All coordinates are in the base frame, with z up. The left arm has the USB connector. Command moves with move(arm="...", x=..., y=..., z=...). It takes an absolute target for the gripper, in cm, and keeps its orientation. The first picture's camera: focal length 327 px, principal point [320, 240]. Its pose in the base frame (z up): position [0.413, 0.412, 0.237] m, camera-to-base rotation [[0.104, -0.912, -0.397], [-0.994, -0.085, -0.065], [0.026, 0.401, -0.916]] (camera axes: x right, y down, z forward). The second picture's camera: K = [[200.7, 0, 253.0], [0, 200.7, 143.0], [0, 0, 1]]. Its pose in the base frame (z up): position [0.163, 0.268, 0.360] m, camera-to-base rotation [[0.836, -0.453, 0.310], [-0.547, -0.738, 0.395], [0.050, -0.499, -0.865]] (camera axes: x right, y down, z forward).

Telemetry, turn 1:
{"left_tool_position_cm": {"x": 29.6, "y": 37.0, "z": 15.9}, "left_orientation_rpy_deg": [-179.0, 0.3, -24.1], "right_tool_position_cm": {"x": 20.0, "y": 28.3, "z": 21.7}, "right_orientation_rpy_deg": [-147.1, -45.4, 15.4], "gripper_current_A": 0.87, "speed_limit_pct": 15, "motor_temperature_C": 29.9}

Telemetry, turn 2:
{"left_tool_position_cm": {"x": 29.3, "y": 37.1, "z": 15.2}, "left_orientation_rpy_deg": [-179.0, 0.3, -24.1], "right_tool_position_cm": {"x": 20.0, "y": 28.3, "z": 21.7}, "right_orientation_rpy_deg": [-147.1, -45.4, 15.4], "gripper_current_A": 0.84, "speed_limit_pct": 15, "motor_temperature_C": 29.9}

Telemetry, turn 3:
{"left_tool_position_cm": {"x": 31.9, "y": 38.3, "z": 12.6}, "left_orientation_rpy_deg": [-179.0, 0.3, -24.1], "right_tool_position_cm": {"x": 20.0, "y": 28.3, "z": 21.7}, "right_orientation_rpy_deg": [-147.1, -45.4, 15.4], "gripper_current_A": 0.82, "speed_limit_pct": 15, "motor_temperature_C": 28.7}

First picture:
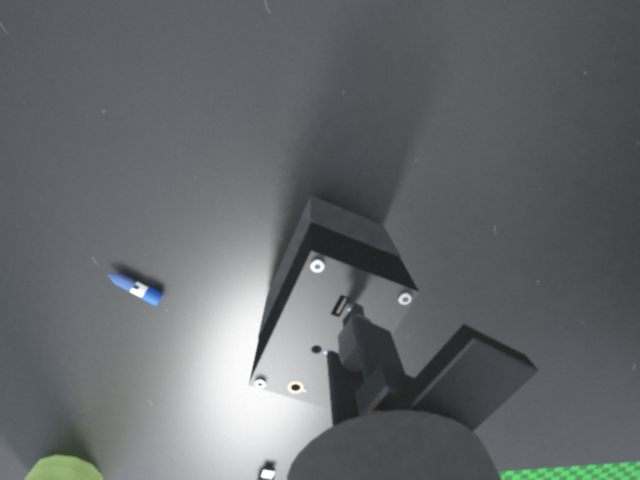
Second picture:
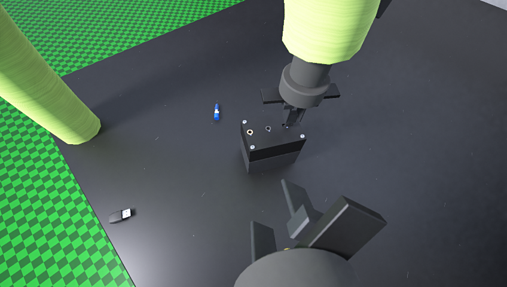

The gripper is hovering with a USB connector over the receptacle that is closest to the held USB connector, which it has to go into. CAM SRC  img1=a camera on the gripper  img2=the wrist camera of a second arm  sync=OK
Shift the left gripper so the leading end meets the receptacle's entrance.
move(arm="left", x=31.9, y=38.9, z=12.1)
